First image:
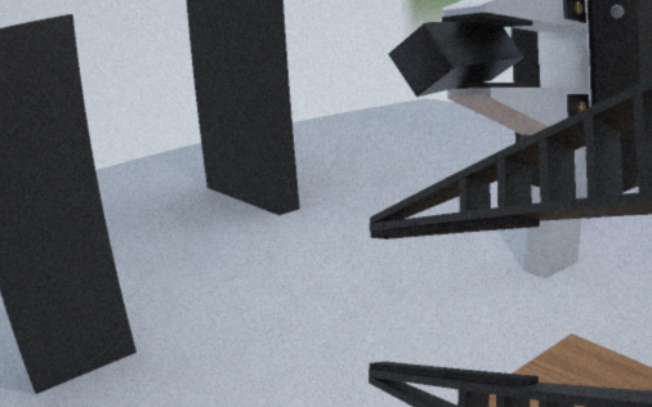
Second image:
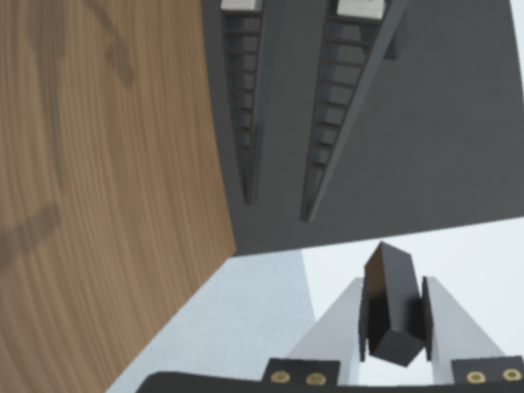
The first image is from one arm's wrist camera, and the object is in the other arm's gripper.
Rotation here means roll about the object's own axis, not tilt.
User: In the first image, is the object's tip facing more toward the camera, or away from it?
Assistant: Toward

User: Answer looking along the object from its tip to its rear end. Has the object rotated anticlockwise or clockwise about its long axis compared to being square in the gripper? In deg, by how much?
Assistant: 31° anticlockwise

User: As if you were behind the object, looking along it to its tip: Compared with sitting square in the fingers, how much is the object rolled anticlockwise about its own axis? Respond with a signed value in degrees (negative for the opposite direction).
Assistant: -31
